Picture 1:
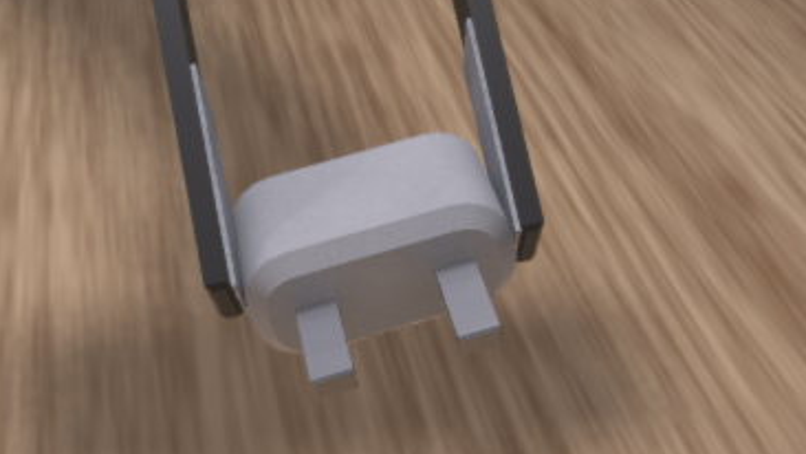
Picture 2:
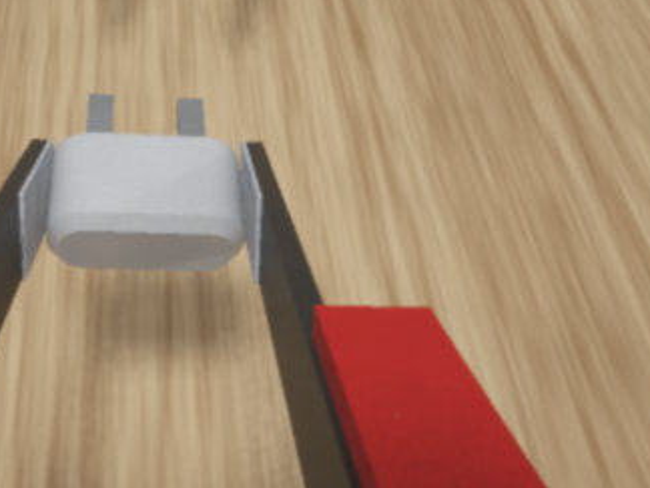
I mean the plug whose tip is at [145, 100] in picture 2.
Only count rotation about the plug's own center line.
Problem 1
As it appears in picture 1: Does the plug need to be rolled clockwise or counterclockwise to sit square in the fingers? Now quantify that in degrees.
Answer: Clockwise, 5.3°

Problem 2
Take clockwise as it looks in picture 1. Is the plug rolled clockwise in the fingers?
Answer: No
